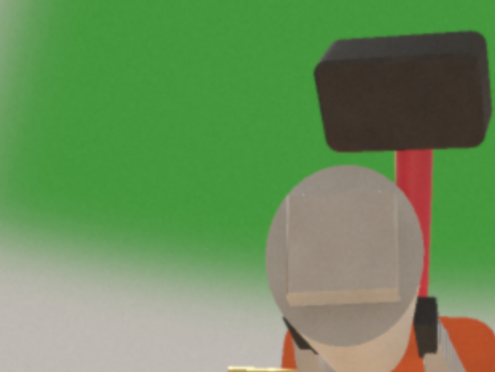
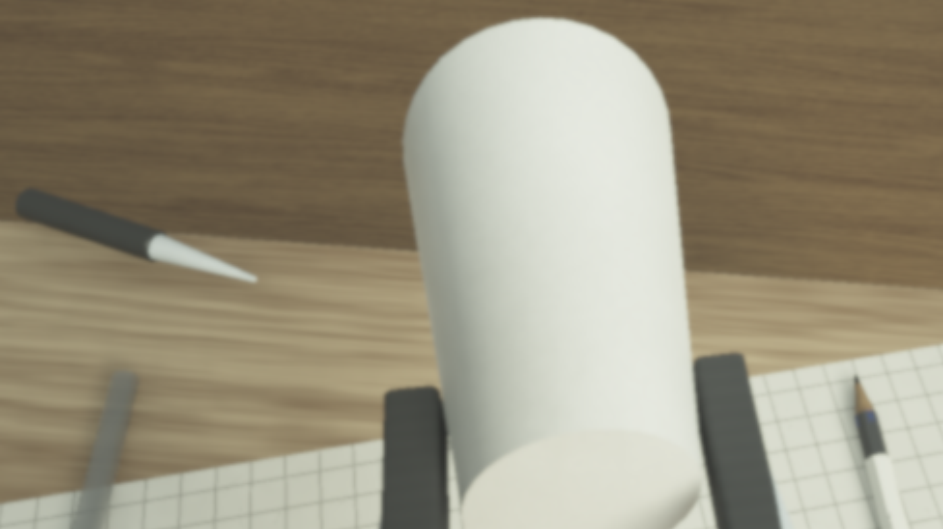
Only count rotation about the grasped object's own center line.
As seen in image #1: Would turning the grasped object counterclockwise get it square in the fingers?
No
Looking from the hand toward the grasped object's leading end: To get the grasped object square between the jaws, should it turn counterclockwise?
Yes
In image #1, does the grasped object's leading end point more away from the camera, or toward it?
Toward
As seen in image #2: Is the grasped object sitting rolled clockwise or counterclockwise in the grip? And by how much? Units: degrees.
Clockwise, 5 deg
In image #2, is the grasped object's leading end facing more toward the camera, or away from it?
Away
